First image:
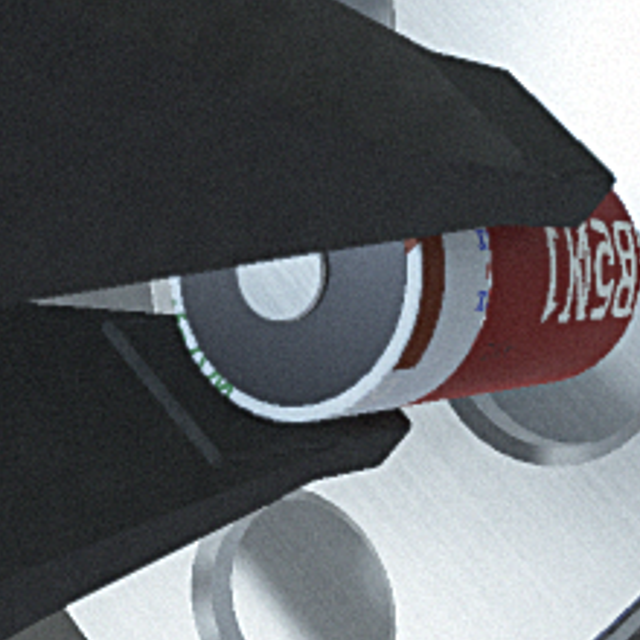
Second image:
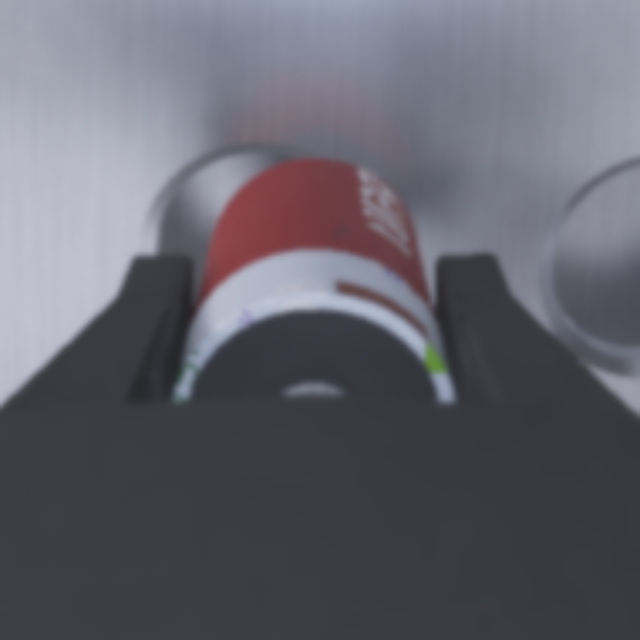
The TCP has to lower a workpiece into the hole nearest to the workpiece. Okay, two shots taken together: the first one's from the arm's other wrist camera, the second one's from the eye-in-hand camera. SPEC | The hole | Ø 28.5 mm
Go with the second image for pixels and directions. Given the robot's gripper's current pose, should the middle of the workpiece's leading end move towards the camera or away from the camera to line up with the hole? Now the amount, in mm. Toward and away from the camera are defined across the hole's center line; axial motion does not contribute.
away, 4 mm

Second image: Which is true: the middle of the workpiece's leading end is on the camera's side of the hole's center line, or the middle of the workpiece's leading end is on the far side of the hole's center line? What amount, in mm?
camera's side, 4 mm

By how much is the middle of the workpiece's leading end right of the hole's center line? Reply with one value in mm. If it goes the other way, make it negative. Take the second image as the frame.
7

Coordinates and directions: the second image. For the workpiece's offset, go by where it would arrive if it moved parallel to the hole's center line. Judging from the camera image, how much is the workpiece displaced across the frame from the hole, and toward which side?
7 mm toward the right

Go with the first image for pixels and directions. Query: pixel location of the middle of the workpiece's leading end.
x=536, y=268

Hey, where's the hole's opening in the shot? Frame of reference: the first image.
x=548, y=330

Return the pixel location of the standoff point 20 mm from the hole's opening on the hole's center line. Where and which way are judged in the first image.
x=470, y=338

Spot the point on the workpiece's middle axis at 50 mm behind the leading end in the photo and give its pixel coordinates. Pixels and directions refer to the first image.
x=286, y=269

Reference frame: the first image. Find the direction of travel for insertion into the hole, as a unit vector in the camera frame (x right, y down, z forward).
[0.38, 0.00, 0.93]

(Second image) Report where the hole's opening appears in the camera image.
x=261, y=260

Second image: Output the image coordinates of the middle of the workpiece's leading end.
x=314, y=256

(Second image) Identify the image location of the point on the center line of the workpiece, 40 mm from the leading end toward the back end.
x=314, y=382

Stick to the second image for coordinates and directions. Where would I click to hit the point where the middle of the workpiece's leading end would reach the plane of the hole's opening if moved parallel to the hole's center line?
x=314, y=236

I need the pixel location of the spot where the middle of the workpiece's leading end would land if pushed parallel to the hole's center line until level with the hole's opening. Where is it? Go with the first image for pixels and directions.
x=565, y=267
